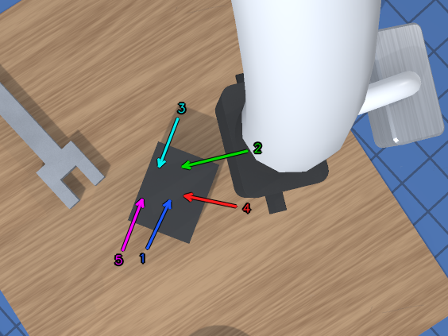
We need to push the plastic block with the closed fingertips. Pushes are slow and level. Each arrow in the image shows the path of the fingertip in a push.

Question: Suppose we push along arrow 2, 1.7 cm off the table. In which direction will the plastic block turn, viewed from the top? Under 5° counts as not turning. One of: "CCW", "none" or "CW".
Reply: CCW

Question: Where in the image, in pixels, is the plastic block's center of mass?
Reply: (173, 192)

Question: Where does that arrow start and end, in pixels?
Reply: From (247, 151) to (183, 166)
